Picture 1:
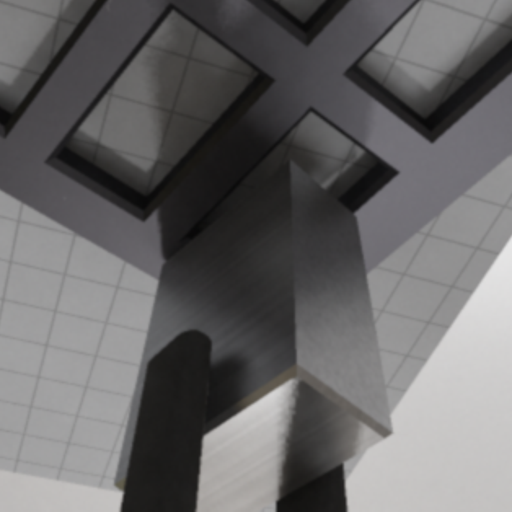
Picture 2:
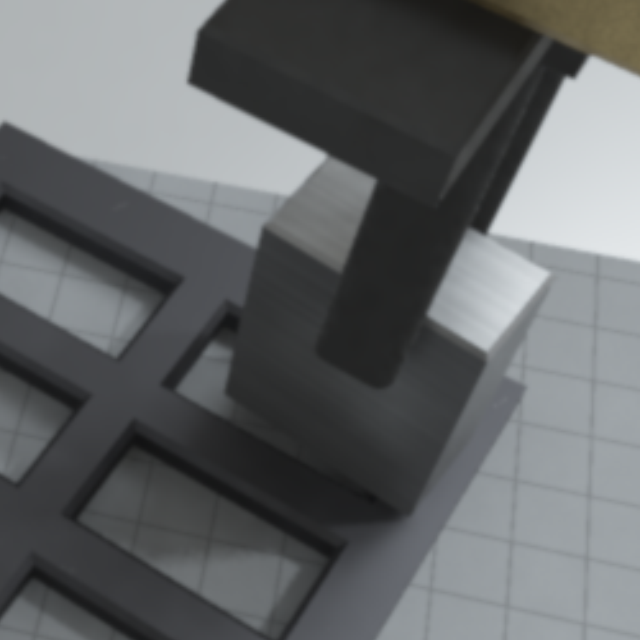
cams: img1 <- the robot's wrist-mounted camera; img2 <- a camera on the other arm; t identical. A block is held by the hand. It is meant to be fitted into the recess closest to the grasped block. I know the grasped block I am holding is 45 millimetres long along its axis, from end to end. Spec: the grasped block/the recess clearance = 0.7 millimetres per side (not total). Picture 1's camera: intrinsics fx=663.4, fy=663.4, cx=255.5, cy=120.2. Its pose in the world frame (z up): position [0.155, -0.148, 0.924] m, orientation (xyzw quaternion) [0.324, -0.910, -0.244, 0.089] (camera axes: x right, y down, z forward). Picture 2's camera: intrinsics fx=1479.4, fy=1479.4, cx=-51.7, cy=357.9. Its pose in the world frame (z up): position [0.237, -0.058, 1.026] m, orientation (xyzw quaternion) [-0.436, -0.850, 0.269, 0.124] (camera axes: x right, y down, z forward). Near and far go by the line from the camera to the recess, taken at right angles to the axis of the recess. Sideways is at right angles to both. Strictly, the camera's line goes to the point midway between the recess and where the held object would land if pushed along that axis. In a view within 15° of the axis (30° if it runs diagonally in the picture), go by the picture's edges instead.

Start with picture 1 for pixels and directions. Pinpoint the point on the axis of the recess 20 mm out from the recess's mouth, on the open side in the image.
[290, 287]
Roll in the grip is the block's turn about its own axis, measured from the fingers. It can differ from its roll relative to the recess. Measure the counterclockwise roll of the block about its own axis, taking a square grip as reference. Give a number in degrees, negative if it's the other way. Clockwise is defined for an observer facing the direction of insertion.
-5
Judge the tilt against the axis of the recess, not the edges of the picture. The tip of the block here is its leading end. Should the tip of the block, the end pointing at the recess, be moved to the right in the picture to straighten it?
No
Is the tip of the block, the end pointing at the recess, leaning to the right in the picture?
Yes
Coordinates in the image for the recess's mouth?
[285, 208]
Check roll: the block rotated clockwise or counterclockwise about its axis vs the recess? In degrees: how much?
Clockwise, 5°
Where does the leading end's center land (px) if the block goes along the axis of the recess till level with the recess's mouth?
[256, 236]
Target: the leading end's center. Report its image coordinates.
[256, 238]
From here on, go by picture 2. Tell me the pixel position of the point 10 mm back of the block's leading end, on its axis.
[356, 386]
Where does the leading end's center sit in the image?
[343, 419]
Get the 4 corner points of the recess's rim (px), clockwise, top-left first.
[228, 306], [424, 410], [369, 494], [169, 383]
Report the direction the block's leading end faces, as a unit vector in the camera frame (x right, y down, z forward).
[0.04, 0.54, 0.84]
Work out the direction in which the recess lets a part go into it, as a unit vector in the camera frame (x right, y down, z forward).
[0.02, 0.57, 0.82]
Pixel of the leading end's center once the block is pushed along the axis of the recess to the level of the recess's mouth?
[343, 421]
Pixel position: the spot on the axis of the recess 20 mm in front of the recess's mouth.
[318, 323]
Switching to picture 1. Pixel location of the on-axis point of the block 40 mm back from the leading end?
[249, 429]
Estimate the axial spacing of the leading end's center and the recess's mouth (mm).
0.6 mm
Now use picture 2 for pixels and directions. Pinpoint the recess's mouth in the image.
[295, 396]
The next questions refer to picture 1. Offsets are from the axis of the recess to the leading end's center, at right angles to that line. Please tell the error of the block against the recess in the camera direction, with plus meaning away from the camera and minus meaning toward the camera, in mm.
+6.3 mm
